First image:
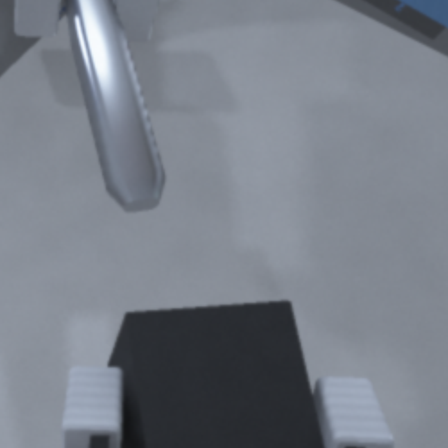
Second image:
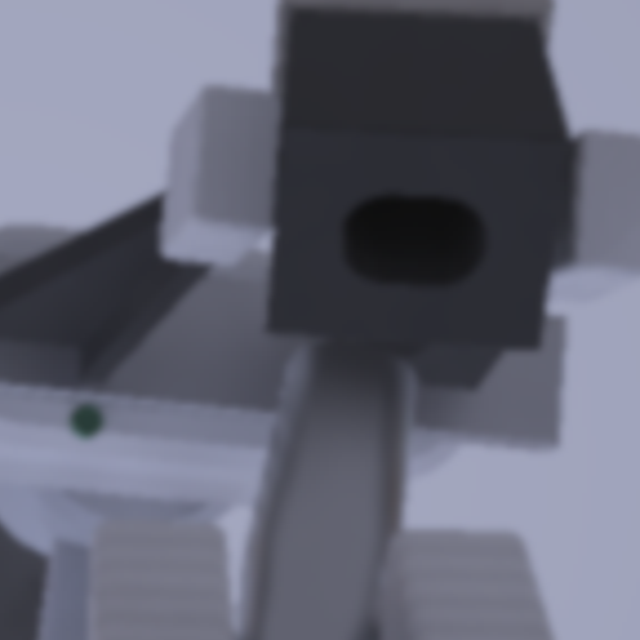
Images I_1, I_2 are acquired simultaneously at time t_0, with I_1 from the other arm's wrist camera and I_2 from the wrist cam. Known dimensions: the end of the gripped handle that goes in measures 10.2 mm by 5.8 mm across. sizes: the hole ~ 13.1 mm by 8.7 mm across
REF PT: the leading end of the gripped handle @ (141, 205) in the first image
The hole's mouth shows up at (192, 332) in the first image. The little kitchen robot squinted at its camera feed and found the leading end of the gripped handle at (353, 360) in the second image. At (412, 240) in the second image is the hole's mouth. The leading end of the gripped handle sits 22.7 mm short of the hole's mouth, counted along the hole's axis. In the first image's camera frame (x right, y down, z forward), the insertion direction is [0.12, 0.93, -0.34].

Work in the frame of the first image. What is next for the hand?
Swing the gripped handle's back end 4 deg to the right, pivoting on its leading end. Twist it 4 deg anticlockwise, as seen from its back end. Shift the gripped handle 5 mm to the right and 3 mm away from the viewer. Then slide it straight in.

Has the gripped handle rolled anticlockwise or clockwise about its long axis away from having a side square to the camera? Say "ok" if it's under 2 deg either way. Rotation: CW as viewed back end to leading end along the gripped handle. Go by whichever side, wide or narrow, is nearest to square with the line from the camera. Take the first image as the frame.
Anticlockwise
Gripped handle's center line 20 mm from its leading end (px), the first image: (116, 108)
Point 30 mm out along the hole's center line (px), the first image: (163, 171)
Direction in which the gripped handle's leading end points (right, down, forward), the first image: [0.19, 0.91, -0.36]
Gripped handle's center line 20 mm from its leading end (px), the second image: (336, 470)
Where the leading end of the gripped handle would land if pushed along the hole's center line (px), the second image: (353, 252)
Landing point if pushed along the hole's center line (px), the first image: (163, 331)

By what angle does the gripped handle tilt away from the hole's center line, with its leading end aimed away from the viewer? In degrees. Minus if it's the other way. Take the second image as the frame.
+2
